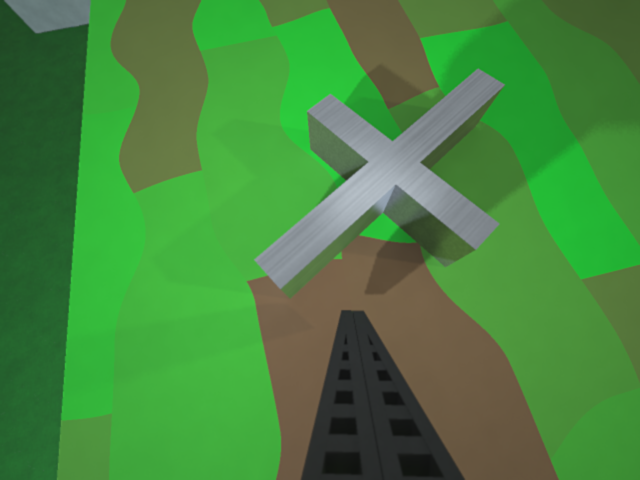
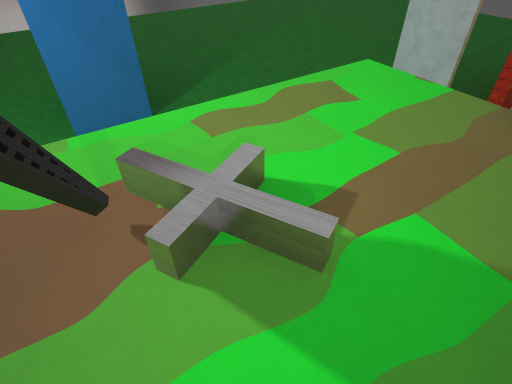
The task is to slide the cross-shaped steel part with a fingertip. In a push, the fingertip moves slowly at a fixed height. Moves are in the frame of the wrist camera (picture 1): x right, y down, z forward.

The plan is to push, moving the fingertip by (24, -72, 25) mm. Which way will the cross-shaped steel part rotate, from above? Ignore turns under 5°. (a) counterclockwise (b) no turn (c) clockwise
b
